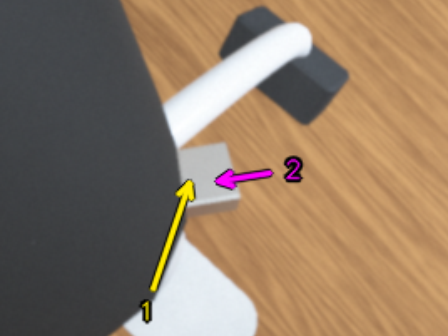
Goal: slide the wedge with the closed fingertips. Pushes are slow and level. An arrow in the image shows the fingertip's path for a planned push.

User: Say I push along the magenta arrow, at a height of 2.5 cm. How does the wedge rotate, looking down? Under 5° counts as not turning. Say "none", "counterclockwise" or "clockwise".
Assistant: none
